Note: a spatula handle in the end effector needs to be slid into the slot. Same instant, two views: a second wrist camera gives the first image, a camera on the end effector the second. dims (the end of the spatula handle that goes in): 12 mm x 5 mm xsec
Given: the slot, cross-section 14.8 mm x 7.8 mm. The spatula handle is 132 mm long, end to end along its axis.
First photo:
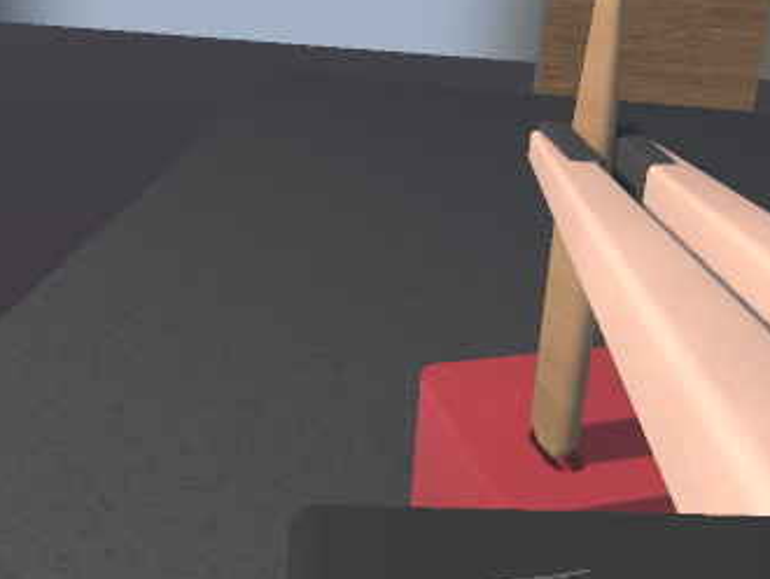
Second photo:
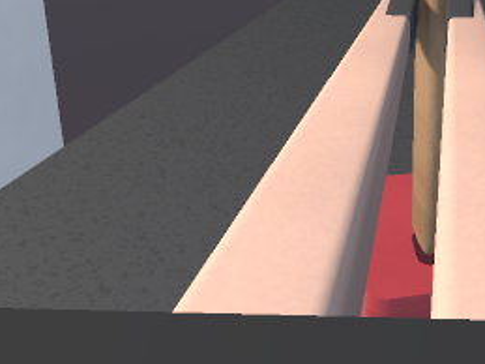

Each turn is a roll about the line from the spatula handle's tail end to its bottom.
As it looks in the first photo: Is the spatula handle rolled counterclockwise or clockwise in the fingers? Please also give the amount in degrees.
Counterclockwise, 23 degrees
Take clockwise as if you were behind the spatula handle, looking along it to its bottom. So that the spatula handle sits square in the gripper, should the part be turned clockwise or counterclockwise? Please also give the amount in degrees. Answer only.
Clockwise, 23 degrees
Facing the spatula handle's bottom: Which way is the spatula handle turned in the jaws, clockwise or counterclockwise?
Clockwise
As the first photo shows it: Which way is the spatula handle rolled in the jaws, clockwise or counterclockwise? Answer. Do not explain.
Counterclockwise
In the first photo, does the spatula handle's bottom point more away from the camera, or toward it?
Away
